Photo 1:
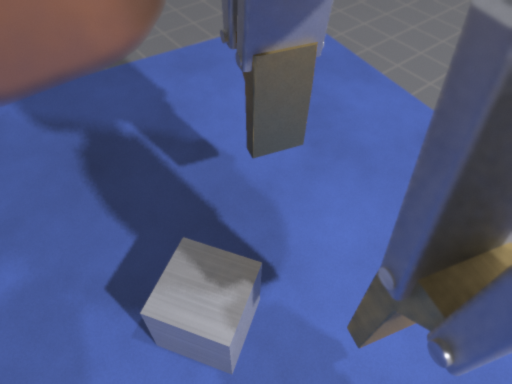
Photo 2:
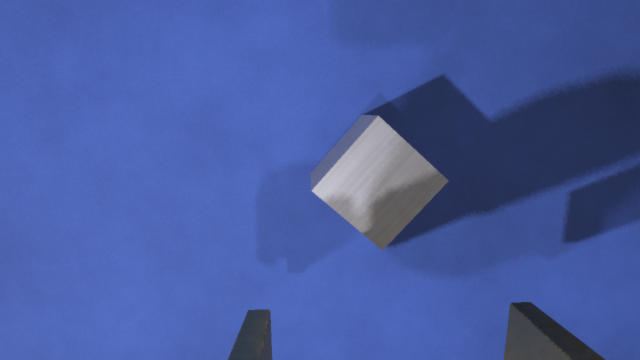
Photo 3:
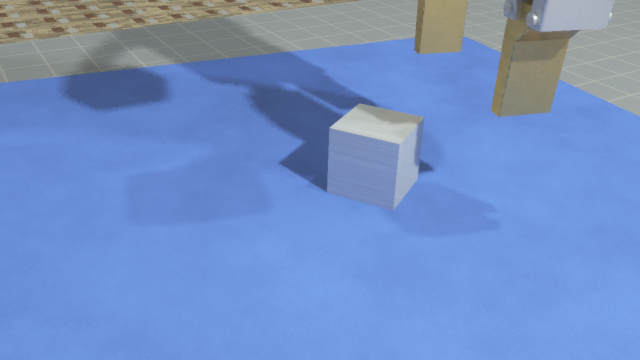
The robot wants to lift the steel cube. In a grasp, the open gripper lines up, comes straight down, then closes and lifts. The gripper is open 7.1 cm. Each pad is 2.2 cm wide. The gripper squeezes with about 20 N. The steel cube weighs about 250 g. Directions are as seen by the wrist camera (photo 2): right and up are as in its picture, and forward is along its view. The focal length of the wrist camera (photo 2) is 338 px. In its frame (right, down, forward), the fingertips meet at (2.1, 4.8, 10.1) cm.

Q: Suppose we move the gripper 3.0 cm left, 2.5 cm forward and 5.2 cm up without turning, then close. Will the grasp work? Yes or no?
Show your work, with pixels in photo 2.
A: Open fingertips: (200, 170) and (390, 168)
Their height above the table: 1.3 cm
Way in: a finger hits the steel cube at (405, 143).
Answer: No

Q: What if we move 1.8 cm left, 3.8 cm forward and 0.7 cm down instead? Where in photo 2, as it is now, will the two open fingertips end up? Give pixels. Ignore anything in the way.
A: (240, 316) and (412, 311)

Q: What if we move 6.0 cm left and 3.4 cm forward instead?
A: (131, 301) and (310, 297)

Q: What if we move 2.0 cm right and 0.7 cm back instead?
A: (339, 355) and (588, 346)
